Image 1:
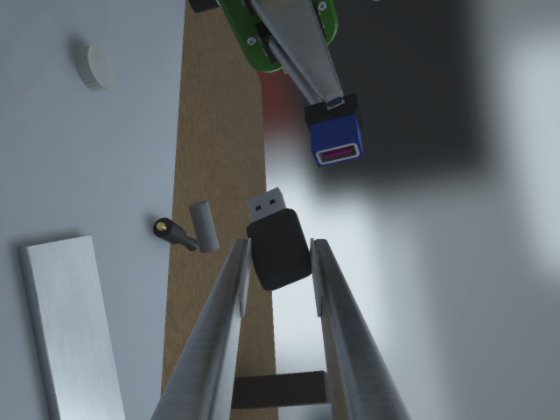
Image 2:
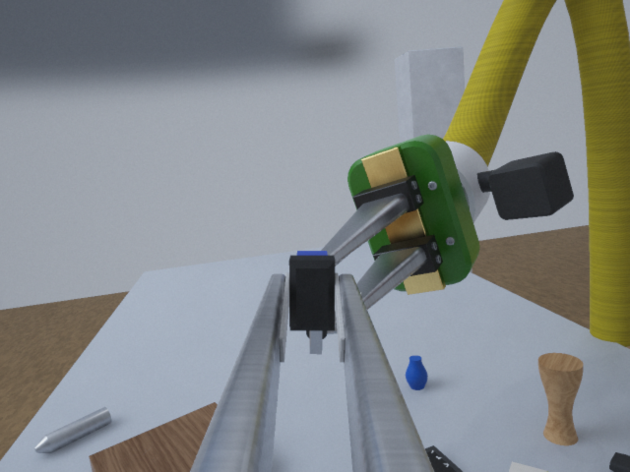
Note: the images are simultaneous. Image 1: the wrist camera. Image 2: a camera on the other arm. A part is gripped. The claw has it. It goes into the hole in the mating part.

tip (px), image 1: (264, 197)
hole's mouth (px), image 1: (337, 154)
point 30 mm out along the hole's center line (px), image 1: (344, 224)
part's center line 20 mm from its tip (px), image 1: (276, 240)
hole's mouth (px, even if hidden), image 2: (312, 276)
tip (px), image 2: (316, 340)
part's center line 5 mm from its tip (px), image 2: (316, 332)
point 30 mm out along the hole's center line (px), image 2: (312, 257)
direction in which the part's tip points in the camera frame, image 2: [-0.03, 0.40, -0.91]
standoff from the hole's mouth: 14 mm
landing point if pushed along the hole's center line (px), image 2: (316, 356)
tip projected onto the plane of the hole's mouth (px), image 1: (266, 168)
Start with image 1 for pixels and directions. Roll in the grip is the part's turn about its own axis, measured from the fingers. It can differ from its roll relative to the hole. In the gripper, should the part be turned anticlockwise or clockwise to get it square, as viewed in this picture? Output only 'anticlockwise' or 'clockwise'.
clockwise
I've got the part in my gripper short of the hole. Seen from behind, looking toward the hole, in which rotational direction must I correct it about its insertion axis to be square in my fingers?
Clockwise
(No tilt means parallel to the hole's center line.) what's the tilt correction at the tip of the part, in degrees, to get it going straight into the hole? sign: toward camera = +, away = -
+6°
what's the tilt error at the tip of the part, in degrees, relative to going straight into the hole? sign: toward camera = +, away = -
-6°
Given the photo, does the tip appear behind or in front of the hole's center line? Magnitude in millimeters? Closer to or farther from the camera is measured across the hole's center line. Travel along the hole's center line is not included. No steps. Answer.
behind, 6 mm
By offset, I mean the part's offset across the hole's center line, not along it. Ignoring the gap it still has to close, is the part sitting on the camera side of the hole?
No
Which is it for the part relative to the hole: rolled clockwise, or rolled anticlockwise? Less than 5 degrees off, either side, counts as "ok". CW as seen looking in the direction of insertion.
ok
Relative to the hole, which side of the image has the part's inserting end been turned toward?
Left
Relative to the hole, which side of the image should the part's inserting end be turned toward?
Right
